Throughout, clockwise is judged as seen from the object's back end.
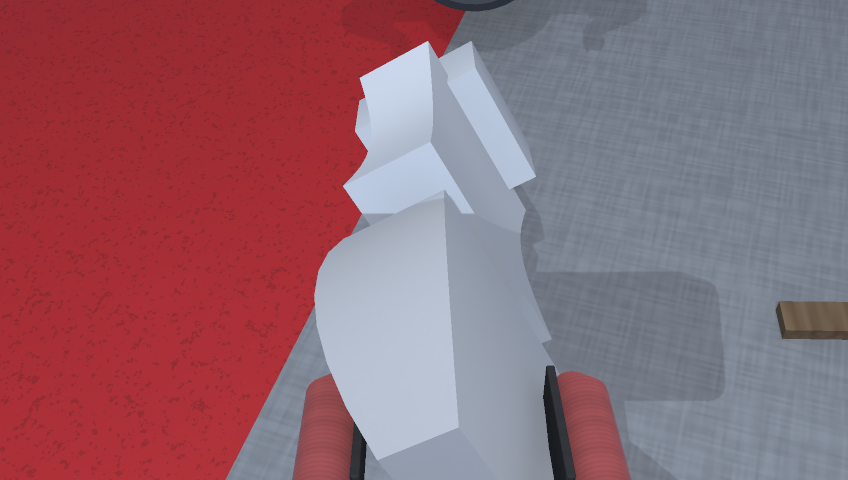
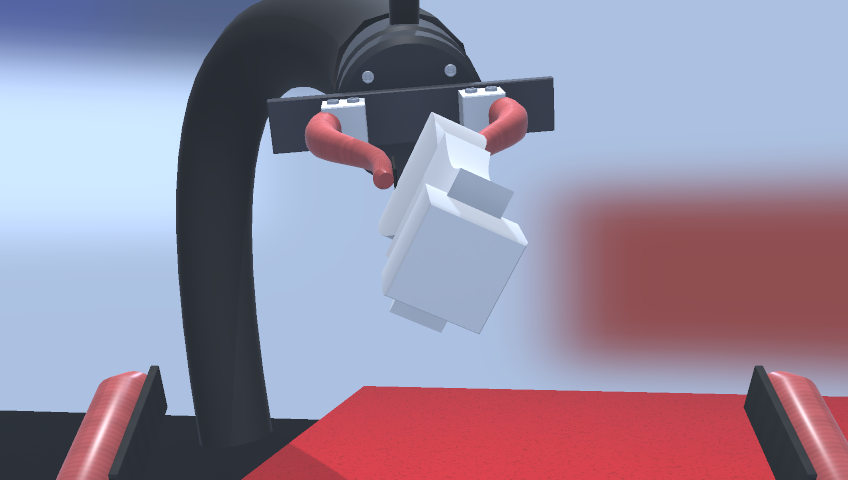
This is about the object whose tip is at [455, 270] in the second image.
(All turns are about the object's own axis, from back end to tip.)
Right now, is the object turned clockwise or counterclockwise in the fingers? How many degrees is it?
counterclockwise, 29°
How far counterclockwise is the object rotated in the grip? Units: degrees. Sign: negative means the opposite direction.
29
